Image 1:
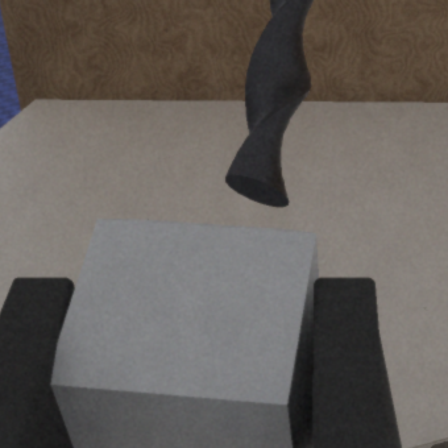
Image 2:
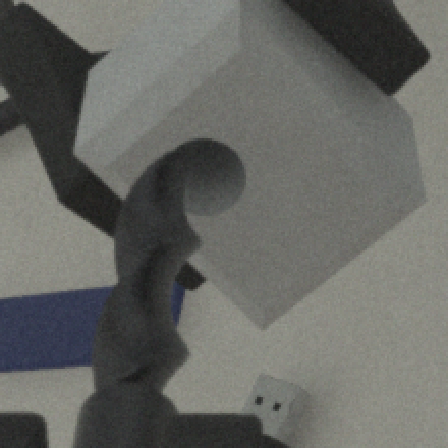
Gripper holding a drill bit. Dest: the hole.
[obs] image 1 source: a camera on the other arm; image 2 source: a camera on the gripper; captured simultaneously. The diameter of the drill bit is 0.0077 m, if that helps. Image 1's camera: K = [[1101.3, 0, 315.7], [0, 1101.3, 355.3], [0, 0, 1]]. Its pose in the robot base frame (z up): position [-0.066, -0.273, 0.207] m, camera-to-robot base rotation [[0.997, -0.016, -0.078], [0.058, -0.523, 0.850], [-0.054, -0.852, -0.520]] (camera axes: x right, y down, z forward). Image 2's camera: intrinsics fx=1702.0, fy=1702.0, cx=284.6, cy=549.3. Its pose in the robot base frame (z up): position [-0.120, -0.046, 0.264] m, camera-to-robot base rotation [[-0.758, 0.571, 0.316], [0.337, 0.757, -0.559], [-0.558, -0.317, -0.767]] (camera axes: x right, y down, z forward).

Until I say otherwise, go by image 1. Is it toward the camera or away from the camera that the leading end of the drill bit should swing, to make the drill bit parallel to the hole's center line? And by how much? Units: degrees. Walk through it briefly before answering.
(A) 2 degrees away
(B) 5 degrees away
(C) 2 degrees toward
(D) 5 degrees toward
Leading end at [257, 191]
30 mm back along its center line: [293, 5]
If it were straight, that would be at [295, 13]
The difference has a component of 7.7 px toward the camera
At about 6.64 px/mm, that's 7.7 / 6.64 = 1.2 mm
Its rear end leans asin(1.2 / 30) = 2° that way, so its leading end points away from the camera
Answer: C
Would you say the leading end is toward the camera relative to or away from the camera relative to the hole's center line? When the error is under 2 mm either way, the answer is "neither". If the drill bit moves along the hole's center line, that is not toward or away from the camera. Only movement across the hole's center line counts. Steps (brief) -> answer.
Image 1: leading end at [257, 191], hole at [244, 270]
Image 2: leading end at [166, 187], hole at [204, 178]
Let g be the gap along the axis, d the offset away from image 1's camera, and s the offset to the right in image 1
s ≈ -0.5 mm
In image 1 it looks 8.6 mm out along the axis: 0.79 g - 0.62 d = 8.6
In image 2 it looks -3.4 mm across the axis (right is positive): 0.86 d - 0.51 s = -3.4
Solving: g = 7.6 mm, d = -4.2 mm
Answer: Toward
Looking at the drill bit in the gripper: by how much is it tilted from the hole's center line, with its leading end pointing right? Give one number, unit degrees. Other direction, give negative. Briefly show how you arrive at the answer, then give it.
Leading end at [257, 191]
30 mm back along its center line: [293, 5]
If it were straight, that would be at [295, 13]
The difference has a component of 3.3 px left
At about 8.17 px/mm, that's 3.3 / 8.17 = 0.4 mm
Its rear end leans asin(0.4 / 30) = 1° that way, so its leading end points right
Answer: +1
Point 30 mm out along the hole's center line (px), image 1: [285, 81]
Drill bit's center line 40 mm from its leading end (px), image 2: [131, 418]
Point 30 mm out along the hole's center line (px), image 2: [196, 341]
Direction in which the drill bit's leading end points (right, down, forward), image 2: [0.01, -0.60, 0.80]
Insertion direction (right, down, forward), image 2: [-0.02, -0.62, 0.78]
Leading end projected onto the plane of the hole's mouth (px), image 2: [169, 151]
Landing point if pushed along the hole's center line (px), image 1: [245, 244]
